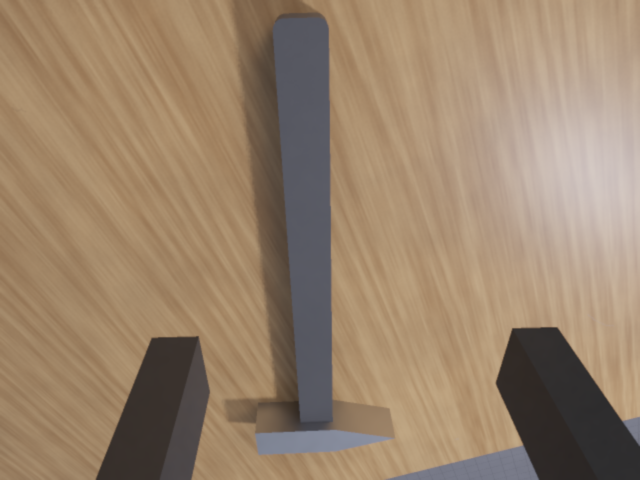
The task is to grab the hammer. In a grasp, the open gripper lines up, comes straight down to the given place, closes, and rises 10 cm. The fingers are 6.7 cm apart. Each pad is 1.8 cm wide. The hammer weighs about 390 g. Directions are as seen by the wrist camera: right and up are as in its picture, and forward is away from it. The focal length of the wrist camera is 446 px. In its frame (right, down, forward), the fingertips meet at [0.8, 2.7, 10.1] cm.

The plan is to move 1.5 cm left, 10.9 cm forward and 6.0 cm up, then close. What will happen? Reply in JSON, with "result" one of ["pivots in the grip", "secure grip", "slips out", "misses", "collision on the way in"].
{"result": "pivots in the grip"}
